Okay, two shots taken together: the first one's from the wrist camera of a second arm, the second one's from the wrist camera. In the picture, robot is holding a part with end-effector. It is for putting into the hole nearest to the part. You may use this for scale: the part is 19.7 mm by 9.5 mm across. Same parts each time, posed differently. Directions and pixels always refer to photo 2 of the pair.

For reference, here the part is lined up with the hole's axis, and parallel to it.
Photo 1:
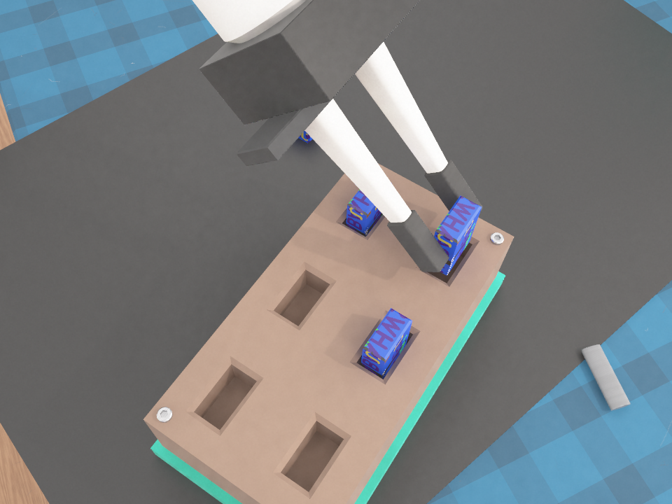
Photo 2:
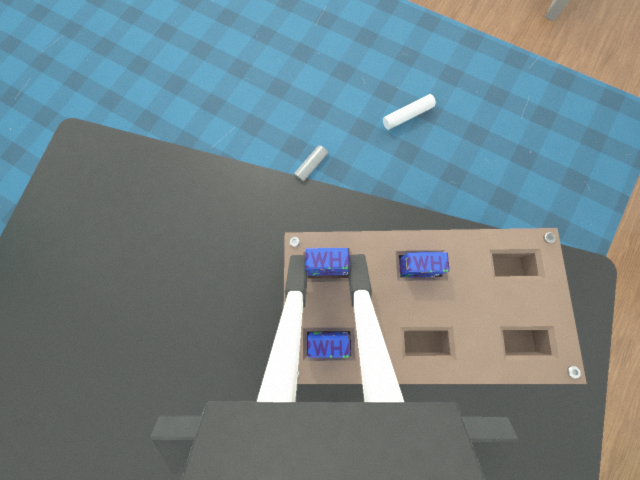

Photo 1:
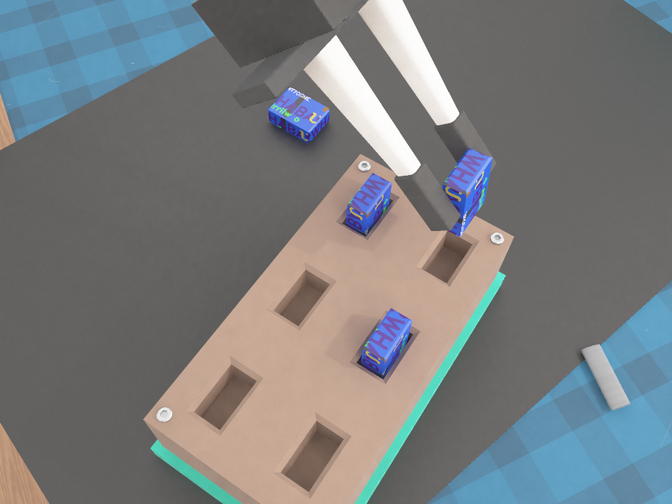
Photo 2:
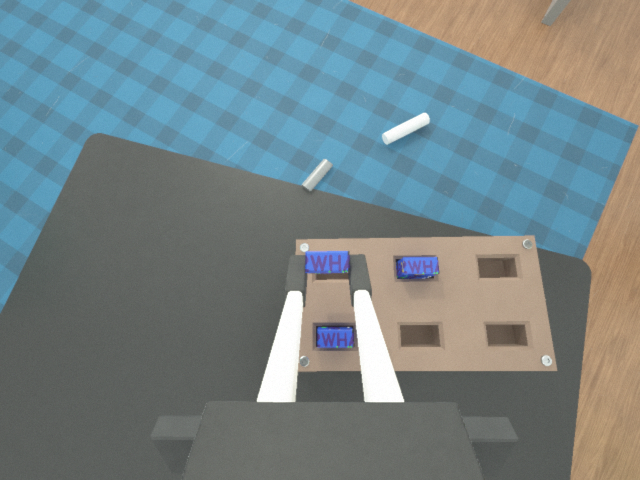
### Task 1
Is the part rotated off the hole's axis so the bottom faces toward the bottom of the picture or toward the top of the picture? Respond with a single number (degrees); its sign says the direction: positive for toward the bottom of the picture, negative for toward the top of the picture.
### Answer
-5.7
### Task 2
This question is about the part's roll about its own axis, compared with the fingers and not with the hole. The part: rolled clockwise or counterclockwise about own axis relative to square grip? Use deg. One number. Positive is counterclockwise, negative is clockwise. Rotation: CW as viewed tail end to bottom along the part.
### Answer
0.1
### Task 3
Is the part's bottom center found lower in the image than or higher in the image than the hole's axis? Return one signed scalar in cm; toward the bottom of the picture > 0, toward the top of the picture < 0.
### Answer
0.04
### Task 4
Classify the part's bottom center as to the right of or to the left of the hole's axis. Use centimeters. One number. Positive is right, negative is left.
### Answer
-0.34
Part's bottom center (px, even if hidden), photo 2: (327, 264)
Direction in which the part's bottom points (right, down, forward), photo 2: [0.05, 0.13, 0.99]
